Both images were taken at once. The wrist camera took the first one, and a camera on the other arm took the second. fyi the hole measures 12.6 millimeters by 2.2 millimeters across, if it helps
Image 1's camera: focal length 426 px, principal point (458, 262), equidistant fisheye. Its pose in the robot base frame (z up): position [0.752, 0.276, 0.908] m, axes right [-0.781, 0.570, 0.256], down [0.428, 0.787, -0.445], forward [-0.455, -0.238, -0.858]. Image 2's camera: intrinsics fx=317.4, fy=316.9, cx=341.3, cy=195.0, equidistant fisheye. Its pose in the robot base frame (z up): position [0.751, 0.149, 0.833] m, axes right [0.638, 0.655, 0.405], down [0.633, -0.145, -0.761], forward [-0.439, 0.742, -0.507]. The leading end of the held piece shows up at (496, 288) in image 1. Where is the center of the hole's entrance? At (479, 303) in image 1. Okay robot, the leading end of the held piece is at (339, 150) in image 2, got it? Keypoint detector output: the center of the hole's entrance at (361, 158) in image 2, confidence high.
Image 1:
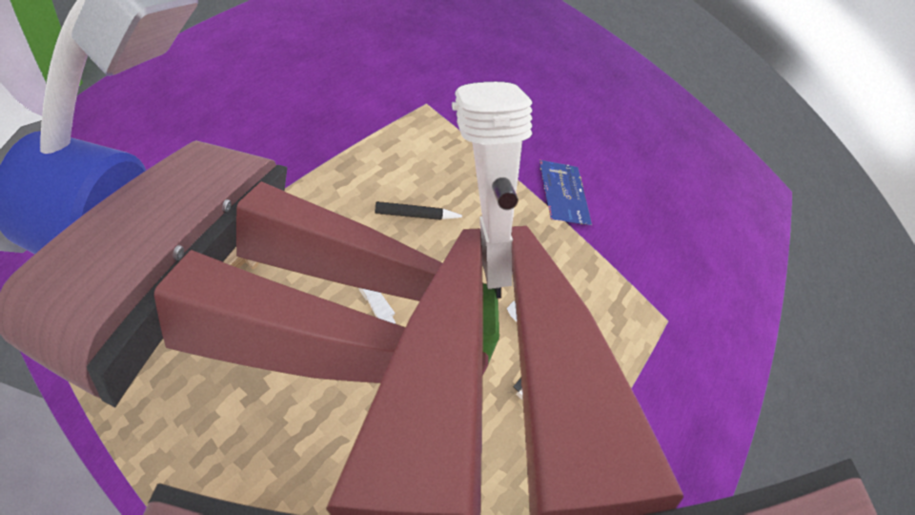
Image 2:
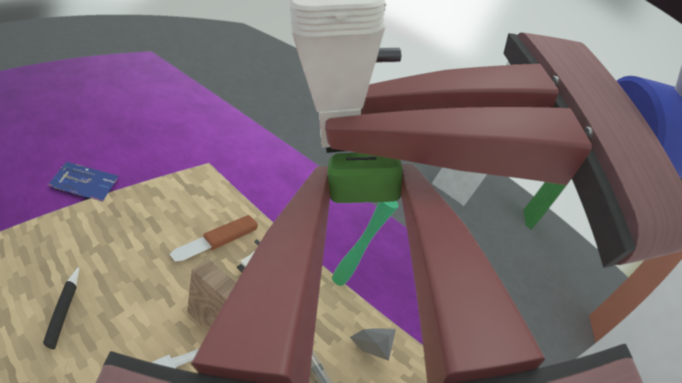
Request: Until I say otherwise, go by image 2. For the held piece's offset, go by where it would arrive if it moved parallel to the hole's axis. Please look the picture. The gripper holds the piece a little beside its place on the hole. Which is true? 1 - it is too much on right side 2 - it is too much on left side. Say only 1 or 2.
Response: 2
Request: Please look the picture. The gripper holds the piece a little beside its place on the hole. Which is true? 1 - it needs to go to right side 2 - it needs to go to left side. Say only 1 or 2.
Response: 1
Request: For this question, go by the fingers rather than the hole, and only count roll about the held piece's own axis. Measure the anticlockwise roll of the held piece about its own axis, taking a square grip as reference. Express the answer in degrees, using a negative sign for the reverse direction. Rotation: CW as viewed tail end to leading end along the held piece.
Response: 8
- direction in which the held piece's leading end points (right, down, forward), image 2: [0.01, 0.58, 0.81]
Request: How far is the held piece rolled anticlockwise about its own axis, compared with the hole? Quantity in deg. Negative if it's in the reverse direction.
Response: 9
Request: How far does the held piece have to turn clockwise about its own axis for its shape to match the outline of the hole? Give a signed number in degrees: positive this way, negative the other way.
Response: 9
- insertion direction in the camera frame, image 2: [0.07, 0.80, 0.60]
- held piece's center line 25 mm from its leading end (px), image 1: (495, 229)
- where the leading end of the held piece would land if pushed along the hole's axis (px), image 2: (340, 152)
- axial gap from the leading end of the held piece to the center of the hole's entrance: 1.1 mm
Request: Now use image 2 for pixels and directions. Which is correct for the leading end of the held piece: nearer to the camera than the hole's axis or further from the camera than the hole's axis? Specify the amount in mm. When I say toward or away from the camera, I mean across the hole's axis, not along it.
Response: further, 6.5 mm
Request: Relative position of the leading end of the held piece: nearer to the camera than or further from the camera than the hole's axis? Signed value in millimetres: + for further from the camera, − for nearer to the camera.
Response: 6.5
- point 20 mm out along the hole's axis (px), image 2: (359, 115)
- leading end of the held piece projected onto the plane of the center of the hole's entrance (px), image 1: (495, 290)
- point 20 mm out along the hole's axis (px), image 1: (495, 254)
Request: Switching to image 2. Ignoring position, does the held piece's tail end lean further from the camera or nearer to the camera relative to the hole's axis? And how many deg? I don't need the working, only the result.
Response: nearer, 17°
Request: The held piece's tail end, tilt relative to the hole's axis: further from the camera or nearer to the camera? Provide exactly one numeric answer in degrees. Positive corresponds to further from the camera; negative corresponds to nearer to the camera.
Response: -17
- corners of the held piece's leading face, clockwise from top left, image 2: (326, 150), (352, 147), (353, 150), (327, 153)
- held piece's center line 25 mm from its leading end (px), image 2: (339, 106)
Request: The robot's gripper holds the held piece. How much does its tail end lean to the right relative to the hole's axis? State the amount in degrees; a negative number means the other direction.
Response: 3
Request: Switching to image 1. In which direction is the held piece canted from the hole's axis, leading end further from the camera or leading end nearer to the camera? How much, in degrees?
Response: further, 8°
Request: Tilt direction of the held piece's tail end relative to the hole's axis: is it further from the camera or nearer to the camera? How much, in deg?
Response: nearer, 8°
